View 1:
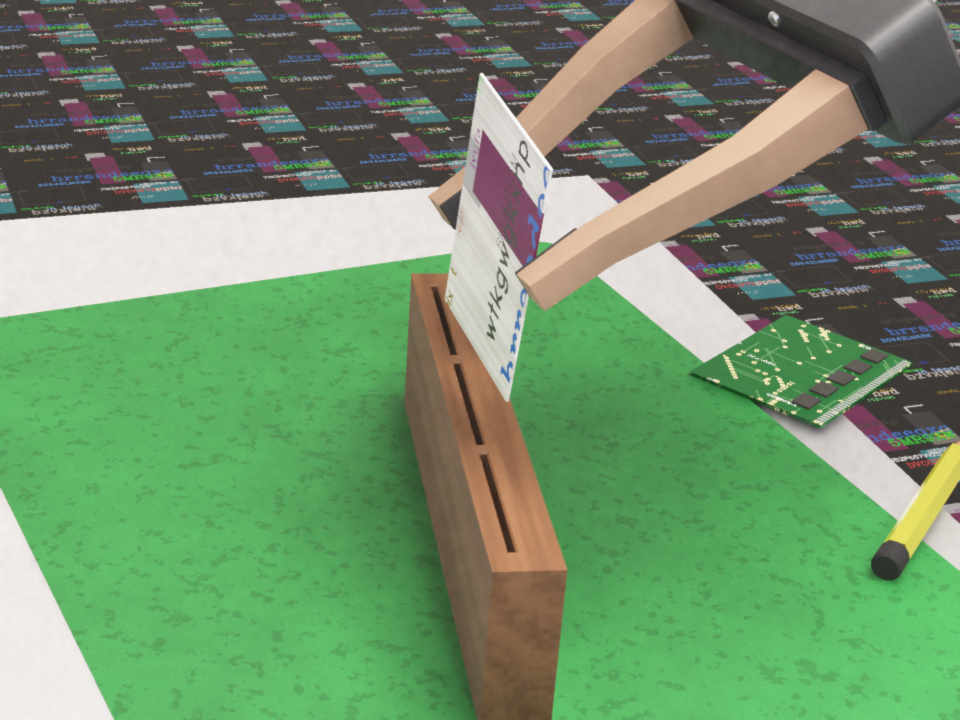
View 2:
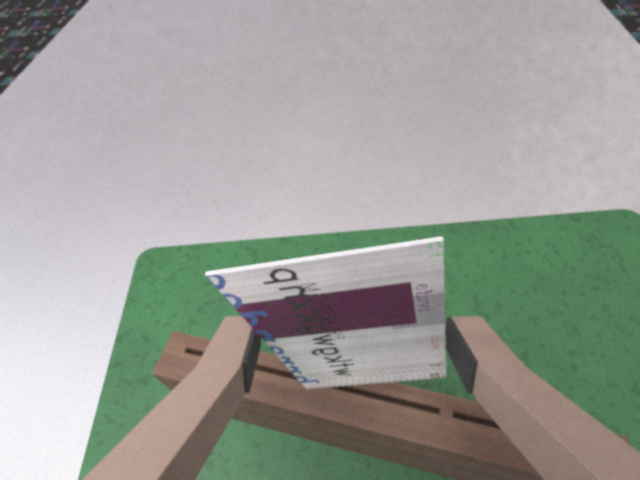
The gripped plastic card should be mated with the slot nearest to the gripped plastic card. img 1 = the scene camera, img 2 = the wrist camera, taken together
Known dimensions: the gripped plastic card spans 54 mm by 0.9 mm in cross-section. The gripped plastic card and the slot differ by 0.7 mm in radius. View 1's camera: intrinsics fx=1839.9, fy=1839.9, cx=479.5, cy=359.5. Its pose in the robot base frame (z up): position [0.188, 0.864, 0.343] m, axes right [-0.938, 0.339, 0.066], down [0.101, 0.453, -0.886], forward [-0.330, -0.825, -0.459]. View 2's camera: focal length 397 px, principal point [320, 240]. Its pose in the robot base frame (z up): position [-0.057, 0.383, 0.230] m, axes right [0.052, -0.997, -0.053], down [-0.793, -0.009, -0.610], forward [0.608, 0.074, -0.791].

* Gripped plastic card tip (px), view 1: [475, 349]
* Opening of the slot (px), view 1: [468, 401]
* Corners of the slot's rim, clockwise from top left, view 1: [453, 362], [459, 361], [484, 443], [476, 443]
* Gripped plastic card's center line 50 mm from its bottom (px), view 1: [497, 220]
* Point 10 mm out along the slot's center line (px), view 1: [469, 374]
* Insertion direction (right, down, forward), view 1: [-0.07, 0.89, 0.46]
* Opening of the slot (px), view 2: [373, 394]
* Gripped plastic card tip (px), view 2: [373, 382]
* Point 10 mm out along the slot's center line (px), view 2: [374, 387]
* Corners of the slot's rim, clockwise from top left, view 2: [311, 377], [439, 407], [439, 413], [310, 382]
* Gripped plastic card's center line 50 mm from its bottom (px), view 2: [348, 326]
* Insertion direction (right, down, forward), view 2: [0.05, 0.61, 0.79]
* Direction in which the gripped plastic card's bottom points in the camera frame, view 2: [0.25, 0.60, 0.76]
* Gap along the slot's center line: 19.4 mm
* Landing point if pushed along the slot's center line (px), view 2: [371, 397]
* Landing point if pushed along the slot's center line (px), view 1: [471, 401]
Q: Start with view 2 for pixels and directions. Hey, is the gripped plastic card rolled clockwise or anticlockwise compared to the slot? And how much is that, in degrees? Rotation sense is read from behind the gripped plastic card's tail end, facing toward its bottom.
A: Anticlockwise, 14 degrees
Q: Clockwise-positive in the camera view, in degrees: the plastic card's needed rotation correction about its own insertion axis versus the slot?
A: 14°
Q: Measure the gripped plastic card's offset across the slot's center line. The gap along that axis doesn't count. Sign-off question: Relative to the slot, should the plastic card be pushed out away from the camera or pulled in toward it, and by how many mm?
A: Out away from the camera, 1.2 mm
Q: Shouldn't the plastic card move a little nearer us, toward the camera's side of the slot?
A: No
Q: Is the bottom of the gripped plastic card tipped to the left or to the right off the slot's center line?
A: Right
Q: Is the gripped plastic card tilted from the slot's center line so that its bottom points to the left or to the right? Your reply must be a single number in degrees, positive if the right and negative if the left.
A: 11
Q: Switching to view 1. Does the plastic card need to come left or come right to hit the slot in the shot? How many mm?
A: Left, 1.3 mm
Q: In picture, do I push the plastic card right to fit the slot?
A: No
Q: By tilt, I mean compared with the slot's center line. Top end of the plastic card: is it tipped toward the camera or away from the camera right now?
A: toward
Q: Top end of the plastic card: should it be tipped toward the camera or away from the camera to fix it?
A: away
